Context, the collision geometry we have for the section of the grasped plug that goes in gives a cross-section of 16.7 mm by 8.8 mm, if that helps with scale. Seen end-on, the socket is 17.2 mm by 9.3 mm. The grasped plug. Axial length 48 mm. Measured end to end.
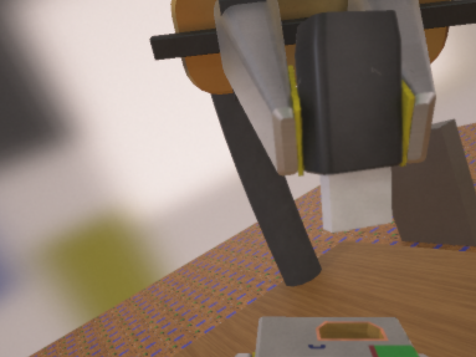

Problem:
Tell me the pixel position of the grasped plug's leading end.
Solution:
(354, 225)

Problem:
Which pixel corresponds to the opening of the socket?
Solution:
(349, 330)

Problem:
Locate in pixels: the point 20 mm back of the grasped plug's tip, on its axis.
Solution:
(350, 146)

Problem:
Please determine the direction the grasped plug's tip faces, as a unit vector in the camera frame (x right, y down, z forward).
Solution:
[0.10, 0.96, 0.28]

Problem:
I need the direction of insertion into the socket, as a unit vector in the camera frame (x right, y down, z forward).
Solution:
[0.01, 0.95, 0.31]

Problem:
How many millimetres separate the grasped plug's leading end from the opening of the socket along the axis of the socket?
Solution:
30 mm

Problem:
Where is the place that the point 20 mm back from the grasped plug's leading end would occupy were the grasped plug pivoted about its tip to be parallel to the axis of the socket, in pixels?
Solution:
(358, 145)

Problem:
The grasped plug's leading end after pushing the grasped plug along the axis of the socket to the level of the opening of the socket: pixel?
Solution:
(348, 329)

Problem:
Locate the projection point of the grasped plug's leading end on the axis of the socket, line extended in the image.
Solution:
(355, 225)

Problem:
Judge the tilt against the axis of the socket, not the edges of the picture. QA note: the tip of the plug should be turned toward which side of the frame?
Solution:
Left

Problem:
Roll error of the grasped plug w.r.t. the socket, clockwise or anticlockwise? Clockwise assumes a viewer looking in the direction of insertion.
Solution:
Anticlockwise

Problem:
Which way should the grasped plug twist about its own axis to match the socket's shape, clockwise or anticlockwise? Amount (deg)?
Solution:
Clockwise, 19°
